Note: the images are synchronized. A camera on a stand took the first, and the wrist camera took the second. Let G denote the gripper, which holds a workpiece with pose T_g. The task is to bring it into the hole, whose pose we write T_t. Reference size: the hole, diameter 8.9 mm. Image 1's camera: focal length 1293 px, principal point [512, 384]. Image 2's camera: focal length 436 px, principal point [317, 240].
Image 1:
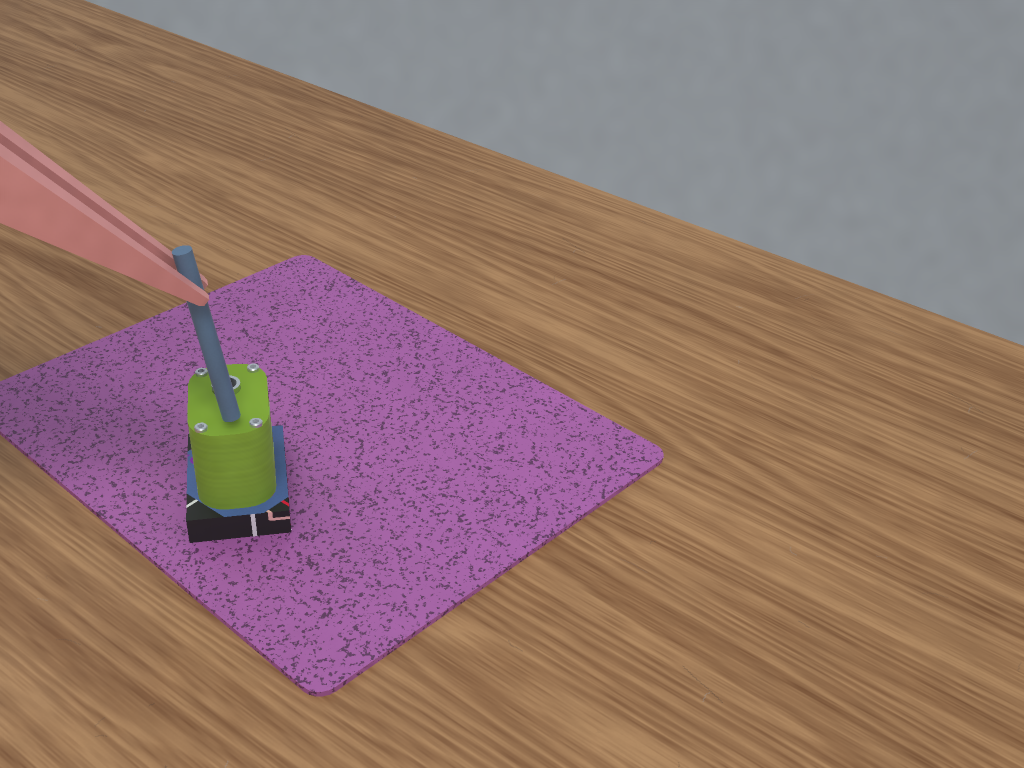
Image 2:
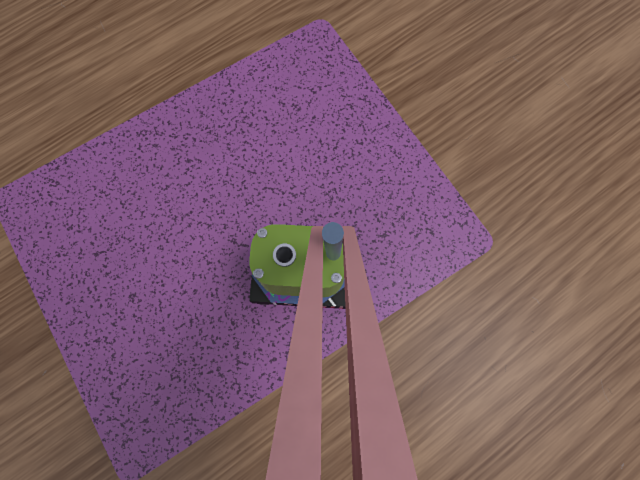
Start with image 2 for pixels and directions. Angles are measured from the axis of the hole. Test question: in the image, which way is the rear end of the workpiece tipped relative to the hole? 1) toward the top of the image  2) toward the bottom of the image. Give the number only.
2
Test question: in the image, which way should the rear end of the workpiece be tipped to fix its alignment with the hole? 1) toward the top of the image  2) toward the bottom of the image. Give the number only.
1
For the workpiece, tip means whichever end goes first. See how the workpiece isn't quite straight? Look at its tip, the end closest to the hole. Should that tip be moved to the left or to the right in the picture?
Left
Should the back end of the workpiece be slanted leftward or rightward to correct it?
It should be slanted rightward.
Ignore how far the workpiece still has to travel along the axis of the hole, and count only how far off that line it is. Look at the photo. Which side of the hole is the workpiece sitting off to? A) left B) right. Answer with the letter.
B
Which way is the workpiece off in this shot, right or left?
It's off to the right.
